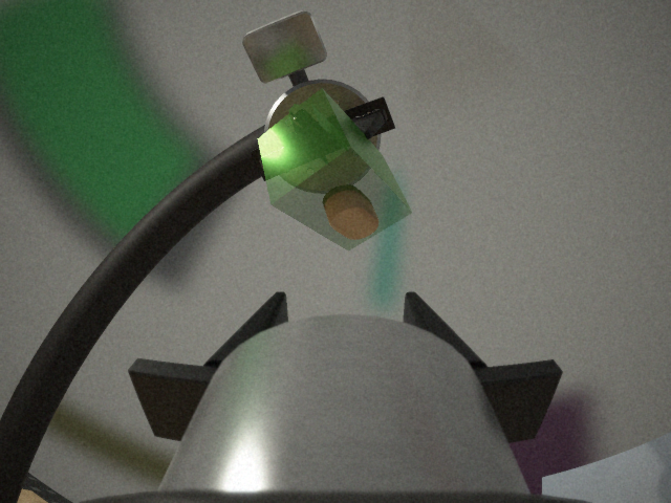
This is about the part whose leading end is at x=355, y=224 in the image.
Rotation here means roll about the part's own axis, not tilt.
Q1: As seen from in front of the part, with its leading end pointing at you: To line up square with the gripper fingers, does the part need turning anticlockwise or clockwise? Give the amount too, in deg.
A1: clockwise, 18.3 degrees
